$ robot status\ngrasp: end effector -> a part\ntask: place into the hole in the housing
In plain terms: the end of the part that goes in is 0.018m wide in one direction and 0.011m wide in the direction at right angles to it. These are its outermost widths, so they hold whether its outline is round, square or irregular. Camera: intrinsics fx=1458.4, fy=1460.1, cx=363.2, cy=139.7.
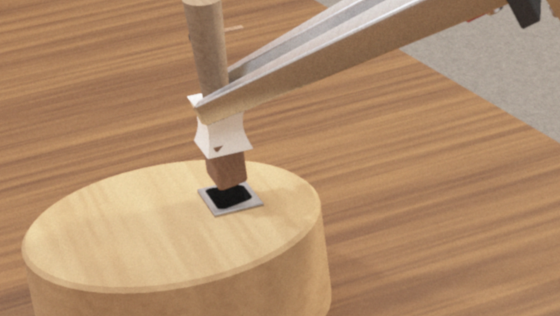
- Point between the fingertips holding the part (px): [207, 101]
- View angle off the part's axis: 68 degrees
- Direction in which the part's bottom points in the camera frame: [0.10, 0.92, 0.37]
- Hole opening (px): [229, 195]
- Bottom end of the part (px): [228, 178]
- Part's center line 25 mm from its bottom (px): [218, 109]

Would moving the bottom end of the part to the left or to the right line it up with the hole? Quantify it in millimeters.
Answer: Left, 0.4 mm

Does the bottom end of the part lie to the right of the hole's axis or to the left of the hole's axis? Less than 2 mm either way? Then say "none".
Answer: none
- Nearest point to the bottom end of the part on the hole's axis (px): [227, 177]
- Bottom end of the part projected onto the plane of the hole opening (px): [231, 196]
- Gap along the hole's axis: 6.6 mm
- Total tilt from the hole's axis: 0 degrees
